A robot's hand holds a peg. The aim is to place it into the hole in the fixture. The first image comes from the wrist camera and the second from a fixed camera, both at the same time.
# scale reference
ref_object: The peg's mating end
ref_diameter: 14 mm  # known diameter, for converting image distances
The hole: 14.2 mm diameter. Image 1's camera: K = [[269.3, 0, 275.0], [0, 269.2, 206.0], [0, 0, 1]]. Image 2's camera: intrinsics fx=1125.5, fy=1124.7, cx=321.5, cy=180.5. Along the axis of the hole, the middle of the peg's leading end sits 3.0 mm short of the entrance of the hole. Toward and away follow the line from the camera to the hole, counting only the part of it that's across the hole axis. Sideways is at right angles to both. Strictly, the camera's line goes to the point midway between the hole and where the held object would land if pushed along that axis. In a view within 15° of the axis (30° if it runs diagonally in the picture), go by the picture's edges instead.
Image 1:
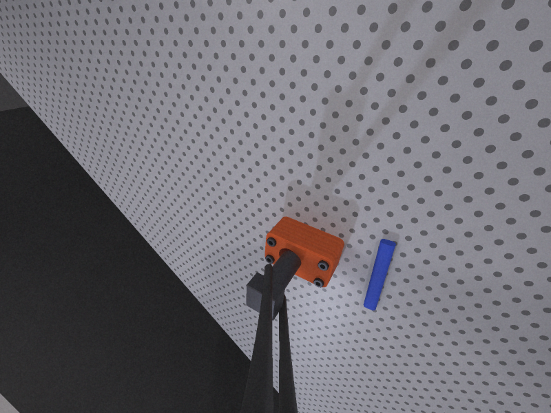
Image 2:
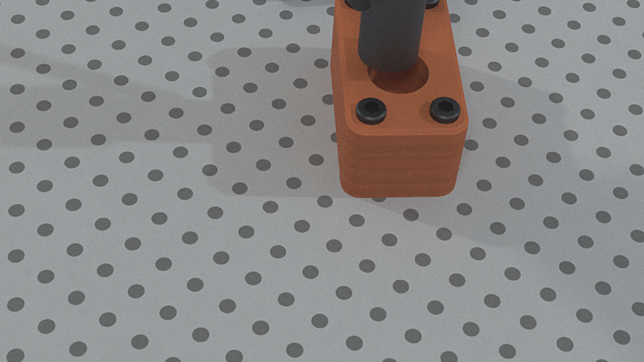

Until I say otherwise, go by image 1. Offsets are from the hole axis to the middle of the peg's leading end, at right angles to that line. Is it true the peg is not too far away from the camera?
Yes

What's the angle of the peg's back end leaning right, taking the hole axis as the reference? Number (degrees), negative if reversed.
0

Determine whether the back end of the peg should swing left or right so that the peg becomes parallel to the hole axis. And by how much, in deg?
0°
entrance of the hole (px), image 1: (288, 256)
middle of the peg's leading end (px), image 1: (291, 259)
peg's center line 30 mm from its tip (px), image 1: (267, 292)
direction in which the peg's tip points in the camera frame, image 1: [0.49, -0.48, 0.73]
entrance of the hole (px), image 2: (398, 71)
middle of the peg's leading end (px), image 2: (387, 50)
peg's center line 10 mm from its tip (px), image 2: (391, 18)
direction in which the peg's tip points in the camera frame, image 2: [-0.04, 0.63, 0.78]
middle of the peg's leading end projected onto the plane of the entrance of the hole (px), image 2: (386, 60)
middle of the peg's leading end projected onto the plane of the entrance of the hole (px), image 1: (293, 256)

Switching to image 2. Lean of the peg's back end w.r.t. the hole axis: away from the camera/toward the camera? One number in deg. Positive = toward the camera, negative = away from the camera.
0
